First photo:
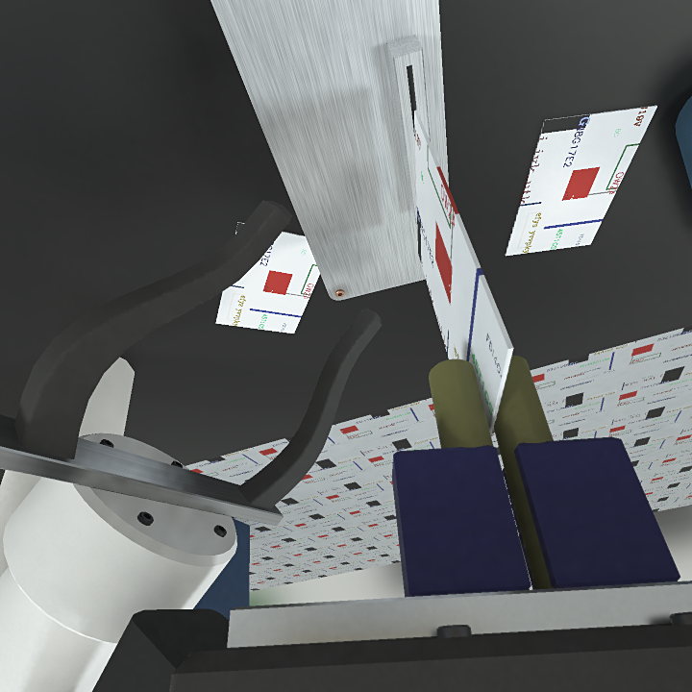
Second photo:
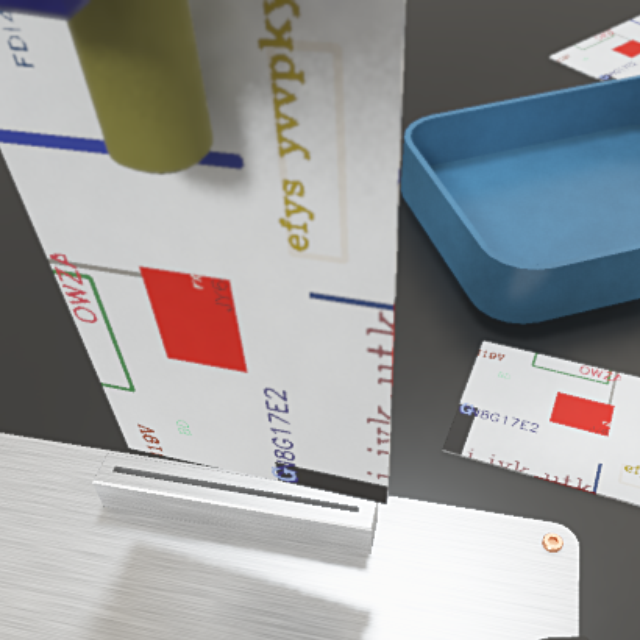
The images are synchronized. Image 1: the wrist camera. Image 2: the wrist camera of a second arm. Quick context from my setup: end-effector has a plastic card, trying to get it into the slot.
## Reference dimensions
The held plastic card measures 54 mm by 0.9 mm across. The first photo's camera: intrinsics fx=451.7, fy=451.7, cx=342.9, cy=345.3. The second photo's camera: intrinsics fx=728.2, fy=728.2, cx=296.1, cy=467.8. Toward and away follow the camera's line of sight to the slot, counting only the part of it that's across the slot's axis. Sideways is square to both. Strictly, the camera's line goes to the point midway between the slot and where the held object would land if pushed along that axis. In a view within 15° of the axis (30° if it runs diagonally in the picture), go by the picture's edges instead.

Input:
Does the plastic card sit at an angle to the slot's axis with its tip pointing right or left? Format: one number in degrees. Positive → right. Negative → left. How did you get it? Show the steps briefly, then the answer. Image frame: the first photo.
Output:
Tip at [417, 191]
50 mm back along its center line: [453, 301]
If it were straight, that would be at [456, 304]
The difference has a component of 1.9 px left
At about 3.89 px/mm, that's 1.9 / 3.89 = 0.5 mm
Its rear end leans asin(0.5 / 50) = 1° that way, so its tip points right
So: 1
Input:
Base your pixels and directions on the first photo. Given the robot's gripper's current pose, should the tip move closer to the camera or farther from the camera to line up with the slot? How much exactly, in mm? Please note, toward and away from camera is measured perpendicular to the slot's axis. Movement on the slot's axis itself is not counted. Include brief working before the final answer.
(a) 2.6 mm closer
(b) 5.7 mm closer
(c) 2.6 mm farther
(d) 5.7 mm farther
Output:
The first photo: tip at [417, 191], slot at [418, 151]
The second photo: tip at [252, 474], slot at [232, 488]
Let g be the gap along the axis, d the offset away from the first photo's camera, and s the offset to the right in the first photo
s ≈ -4.8 mm
In the first photo it looks 11.2 mm out along the axis: 0.56 g + 0.83 d + 0.02 s = 11.2
In the second photo it looks 2.0 mm out along the axis: 0.59 g - 0.2 d + 0.78 s = 2.0
Solving: g = 11.7 mm, d = 5.7 mm
So: b
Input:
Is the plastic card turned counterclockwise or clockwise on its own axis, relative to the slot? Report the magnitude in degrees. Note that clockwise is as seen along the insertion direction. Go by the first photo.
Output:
5 degrees clockwise
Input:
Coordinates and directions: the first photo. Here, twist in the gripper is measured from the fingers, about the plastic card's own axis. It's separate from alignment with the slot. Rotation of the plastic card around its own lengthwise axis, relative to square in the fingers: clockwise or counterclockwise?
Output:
Counterclockwise
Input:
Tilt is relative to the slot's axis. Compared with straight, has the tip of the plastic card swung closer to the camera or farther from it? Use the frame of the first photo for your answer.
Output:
farther
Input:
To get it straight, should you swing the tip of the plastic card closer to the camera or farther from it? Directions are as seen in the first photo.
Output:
closer
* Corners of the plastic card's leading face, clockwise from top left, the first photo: [414, 115], [417, 114], [420, 249], [418, 250]
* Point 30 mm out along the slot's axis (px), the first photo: [440, 207]
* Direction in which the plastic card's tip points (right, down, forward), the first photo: [-0.09, -0.79, 0.61]
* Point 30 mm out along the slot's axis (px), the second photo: [212, 392]
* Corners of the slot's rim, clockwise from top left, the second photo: [118, 466], [356, 506], [355, 512], [115, 472]
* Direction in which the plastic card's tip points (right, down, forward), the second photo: [0.08, 0.59, 0.80]
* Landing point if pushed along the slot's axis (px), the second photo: [258, 507]
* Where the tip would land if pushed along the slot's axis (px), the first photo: [410, 171]
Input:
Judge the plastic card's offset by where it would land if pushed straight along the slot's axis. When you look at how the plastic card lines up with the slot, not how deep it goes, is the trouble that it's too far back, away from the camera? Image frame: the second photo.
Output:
No
